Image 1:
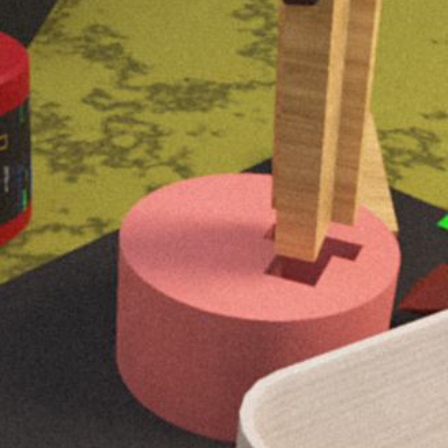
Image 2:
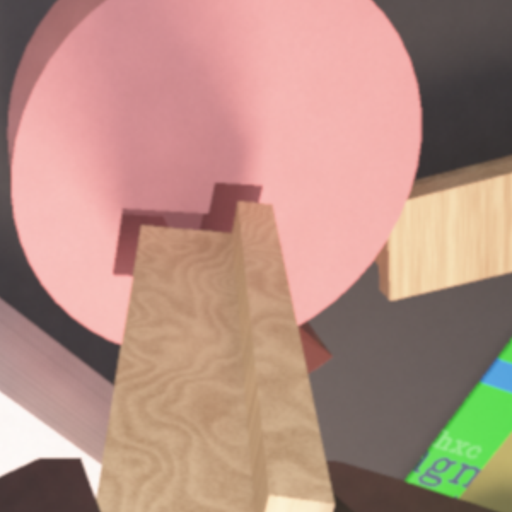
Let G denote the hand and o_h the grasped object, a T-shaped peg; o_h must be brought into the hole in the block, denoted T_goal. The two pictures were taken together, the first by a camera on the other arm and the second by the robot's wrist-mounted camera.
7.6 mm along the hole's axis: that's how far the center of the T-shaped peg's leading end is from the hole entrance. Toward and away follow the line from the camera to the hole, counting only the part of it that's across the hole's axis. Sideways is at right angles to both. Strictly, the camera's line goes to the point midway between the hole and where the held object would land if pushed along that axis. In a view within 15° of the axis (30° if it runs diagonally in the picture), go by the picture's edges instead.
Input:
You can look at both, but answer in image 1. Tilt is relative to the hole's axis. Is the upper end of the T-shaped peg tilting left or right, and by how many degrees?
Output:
Left, 2 degrees
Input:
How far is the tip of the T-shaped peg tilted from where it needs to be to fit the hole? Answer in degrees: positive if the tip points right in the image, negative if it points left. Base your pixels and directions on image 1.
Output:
+2°
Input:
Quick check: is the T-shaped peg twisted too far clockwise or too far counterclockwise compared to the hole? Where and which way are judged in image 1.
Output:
counterclockwise
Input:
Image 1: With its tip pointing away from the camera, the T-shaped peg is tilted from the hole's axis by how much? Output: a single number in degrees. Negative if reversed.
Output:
+11
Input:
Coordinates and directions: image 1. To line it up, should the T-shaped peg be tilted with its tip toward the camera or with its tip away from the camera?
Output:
Tilt it 11° with its tip toward the camera.
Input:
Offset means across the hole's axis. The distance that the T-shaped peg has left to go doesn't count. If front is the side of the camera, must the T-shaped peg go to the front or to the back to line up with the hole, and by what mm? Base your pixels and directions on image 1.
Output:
To the front, 1.8 mm.
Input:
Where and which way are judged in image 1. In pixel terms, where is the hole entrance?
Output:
(303, 256)
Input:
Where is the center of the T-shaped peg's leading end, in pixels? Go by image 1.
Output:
(306, 229)
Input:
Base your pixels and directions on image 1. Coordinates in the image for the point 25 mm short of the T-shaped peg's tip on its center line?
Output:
(310, 159)
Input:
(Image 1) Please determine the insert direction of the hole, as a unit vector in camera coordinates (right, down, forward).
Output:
[-0.07, 0.88, 0.46]
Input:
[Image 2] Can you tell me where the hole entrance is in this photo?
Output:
(182, 246)
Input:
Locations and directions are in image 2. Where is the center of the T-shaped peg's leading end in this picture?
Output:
(198, 257)
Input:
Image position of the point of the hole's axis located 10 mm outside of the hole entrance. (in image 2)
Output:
(191, 265)
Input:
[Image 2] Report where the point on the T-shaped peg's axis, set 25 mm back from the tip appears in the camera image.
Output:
(198, 310)
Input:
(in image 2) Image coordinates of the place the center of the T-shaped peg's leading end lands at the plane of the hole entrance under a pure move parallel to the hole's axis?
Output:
(191, 243)
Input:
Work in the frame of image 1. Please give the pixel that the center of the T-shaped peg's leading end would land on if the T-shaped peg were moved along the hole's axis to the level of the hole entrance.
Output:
(303, 252)
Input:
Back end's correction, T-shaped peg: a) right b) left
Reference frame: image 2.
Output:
a
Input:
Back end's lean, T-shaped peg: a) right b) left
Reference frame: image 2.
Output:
b
